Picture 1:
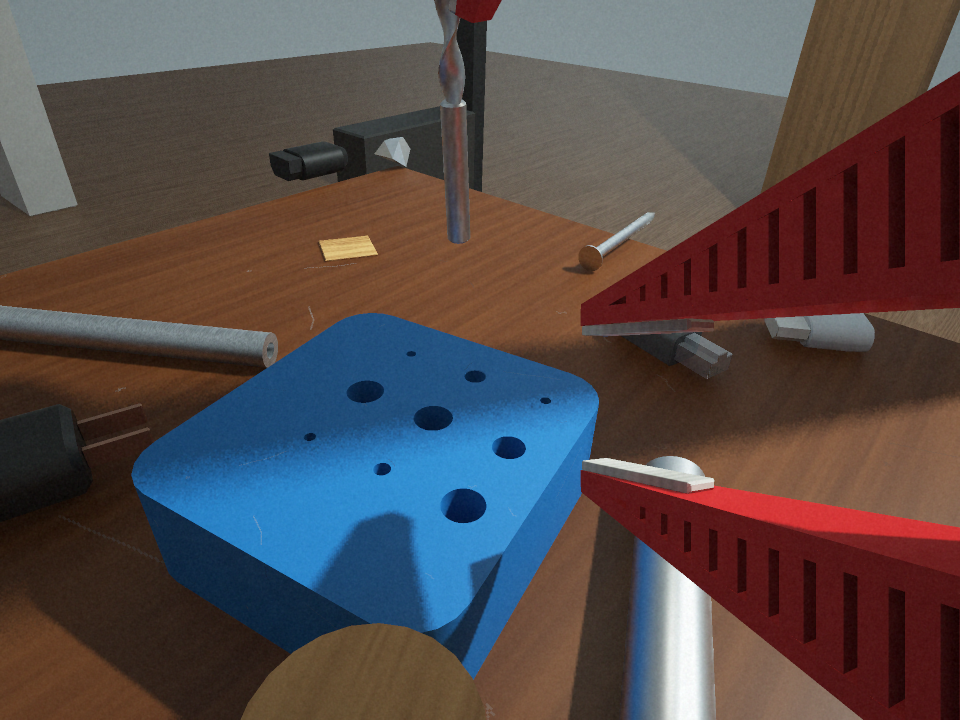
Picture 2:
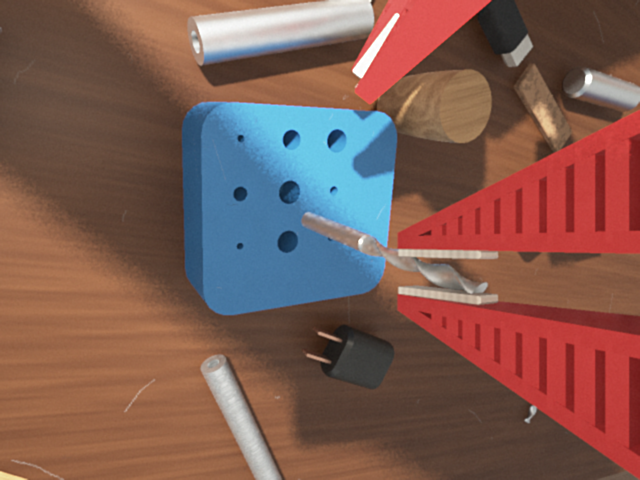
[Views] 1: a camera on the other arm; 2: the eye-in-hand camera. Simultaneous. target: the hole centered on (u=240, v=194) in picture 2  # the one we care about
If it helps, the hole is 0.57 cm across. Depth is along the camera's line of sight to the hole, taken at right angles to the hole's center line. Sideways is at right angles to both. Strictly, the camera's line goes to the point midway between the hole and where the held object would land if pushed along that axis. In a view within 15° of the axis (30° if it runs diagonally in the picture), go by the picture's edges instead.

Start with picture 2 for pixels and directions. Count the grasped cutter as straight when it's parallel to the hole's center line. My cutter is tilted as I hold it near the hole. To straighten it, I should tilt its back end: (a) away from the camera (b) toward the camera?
b

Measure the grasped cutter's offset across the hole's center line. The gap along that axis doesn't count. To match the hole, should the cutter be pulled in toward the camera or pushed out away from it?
Pulled in

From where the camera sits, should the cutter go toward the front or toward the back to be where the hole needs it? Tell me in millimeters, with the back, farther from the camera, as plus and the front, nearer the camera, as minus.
-7.1 mm

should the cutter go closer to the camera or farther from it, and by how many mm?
closer to the camera, 7.1 mm
